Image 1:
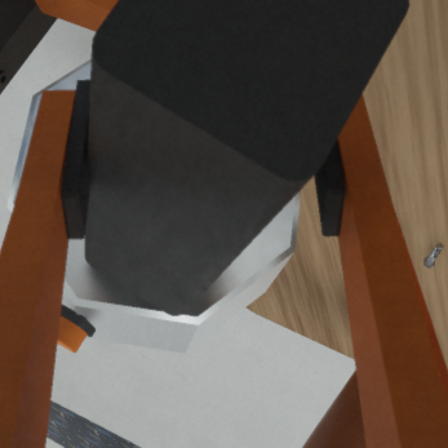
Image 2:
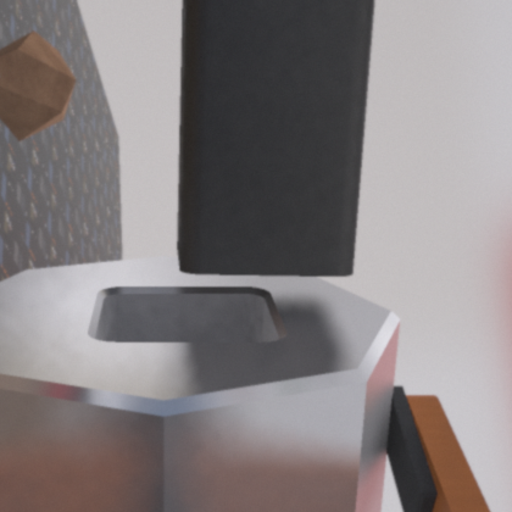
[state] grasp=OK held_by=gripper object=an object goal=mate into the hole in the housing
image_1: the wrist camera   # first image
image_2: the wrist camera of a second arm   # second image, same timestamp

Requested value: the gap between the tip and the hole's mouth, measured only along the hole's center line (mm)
6 mm

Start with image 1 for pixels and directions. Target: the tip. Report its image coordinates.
(160, 239)

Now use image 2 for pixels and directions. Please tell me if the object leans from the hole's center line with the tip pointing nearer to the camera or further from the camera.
Nearer

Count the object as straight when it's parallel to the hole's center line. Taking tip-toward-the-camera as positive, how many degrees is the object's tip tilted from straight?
3.9 degrees

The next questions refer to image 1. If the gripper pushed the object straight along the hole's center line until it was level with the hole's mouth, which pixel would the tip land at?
(159, 244)

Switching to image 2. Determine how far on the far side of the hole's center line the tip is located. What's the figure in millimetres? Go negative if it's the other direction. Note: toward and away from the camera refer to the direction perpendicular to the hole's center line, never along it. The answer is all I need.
10

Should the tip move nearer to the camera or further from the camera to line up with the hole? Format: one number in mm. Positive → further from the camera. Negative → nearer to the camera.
-10

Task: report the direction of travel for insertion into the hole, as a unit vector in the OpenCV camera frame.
[0.00, 0.93, 0.36]

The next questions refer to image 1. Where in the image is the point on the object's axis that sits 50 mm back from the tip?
(183, 186)

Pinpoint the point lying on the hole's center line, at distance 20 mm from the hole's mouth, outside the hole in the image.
(154, 153)

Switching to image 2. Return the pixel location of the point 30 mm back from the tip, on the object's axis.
(268, 64)

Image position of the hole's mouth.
(185, 311)

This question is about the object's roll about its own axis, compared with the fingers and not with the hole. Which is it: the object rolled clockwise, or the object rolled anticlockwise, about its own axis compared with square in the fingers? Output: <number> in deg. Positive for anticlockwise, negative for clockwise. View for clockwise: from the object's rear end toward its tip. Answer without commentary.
-31.2

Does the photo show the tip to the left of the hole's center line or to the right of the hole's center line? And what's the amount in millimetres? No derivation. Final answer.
Right, 11 mm

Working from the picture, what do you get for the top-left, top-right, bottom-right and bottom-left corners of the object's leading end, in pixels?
(176, 245), (325, 247), (357, 277), (179, 274)

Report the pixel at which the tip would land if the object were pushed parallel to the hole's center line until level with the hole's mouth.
(257, 294)

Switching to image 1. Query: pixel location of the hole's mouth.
(152, 180)

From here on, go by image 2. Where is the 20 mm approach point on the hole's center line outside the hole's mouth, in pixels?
(186, 180)

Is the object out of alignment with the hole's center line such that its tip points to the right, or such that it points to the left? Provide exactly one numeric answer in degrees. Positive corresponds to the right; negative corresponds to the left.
-0.7

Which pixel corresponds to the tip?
(259, 260)

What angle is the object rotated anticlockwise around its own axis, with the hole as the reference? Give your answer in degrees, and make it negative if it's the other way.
0.3
